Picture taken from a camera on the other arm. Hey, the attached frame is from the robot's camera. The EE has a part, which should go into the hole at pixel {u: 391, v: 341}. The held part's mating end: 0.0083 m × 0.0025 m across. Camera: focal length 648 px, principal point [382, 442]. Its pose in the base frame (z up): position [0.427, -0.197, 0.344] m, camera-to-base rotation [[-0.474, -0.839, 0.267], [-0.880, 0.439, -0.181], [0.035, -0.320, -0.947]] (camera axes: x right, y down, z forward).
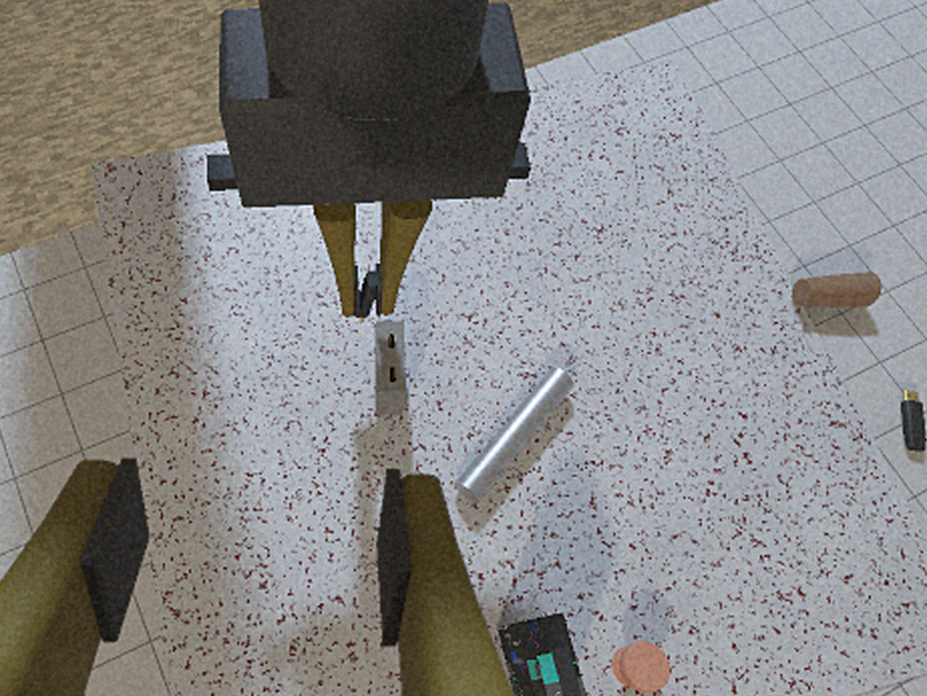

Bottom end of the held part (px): [361, 315]
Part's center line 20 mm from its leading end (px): [367, 296]
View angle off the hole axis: 27.7°
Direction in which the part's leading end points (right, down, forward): [-0.18, 0.31, 0.93]
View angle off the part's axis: 30.5°
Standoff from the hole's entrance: 7.3 mm
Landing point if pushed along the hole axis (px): [361, 322]
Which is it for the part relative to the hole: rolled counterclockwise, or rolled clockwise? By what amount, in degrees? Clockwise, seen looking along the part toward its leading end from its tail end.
Can't tell exactly from this view: somewhere between 22.0° clockwise and 12.0° counterclockwise. I'd look again from closer, or from another side.
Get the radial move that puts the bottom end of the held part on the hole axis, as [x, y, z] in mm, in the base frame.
[-17.3, -9.4, 0.0]
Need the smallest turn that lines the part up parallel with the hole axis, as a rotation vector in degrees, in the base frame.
[-7, 4, 0]
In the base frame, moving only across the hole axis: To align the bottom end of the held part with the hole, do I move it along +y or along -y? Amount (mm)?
9.4 mm -y
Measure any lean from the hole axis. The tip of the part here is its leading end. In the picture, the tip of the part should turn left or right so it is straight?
right
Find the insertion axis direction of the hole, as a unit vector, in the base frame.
[0.00, 0.00, -1.00]
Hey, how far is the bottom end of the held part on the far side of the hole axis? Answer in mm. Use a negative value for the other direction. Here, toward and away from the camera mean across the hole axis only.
+10.0
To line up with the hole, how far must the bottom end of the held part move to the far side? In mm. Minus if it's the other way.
-10.0
